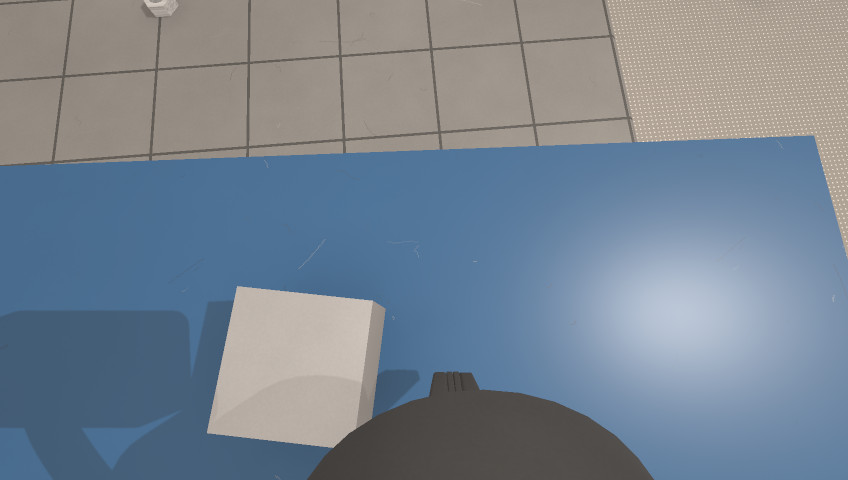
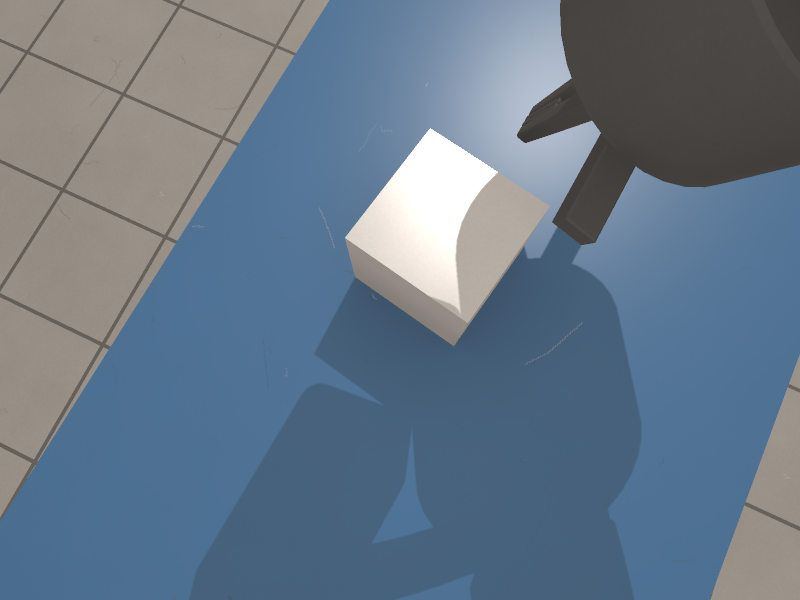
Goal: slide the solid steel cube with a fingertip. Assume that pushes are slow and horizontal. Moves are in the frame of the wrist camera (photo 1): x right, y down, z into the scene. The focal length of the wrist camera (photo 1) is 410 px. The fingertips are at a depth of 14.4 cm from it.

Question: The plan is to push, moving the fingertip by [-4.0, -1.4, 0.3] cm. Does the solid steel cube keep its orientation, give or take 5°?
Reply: No.

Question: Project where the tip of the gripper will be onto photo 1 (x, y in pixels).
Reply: [341, 334]

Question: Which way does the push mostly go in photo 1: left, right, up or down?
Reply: left

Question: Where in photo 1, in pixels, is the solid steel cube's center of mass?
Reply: [311, 360]

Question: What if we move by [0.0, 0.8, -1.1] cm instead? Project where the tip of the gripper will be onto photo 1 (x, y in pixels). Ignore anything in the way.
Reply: [455, 412]

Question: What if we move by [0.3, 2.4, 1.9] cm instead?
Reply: [455, 421]

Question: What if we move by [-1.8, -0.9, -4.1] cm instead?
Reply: [390, 394]

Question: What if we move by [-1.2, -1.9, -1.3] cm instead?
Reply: [419, 332]
